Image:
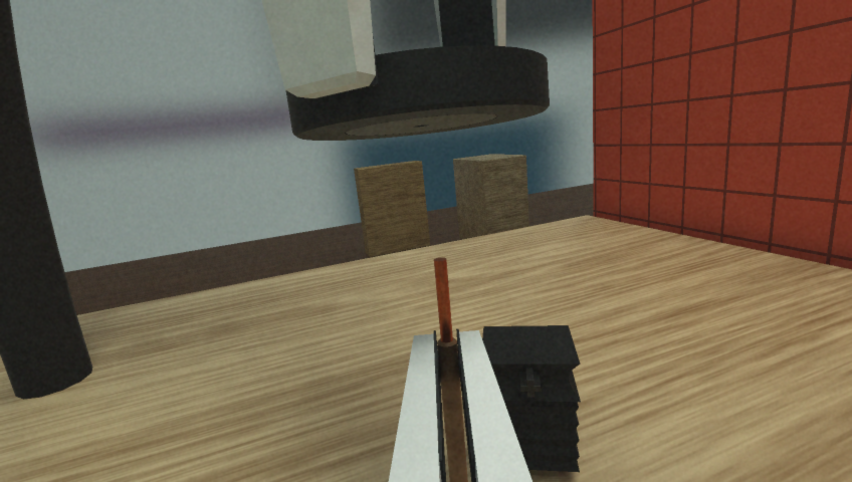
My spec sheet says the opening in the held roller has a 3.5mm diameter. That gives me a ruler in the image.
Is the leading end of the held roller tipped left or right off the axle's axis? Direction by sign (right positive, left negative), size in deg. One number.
1
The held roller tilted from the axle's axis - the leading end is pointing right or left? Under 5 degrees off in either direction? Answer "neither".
neither
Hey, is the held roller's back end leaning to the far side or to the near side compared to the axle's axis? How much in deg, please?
4 degrees to the far side
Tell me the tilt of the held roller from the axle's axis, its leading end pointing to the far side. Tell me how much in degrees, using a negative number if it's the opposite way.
-4
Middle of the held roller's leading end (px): x=421, y=125
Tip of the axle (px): x=440, y=259
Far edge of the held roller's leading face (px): x=423, y=134
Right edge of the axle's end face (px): x=446, y=258
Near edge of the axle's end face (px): x=440, y=261
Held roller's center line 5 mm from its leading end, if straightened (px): x=419, y=102
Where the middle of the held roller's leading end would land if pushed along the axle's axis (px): x=433, y=259
